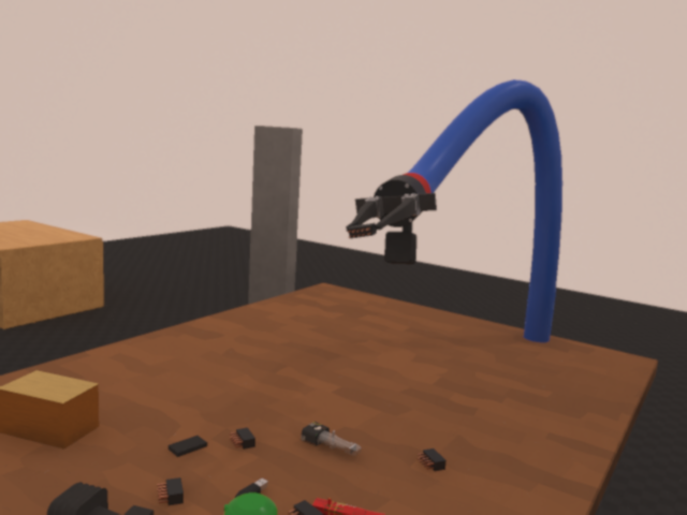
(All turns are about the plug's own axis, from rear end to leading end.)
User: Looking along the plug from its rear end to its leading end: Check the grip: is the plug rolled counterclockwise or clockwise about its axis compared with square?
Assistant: clockwise
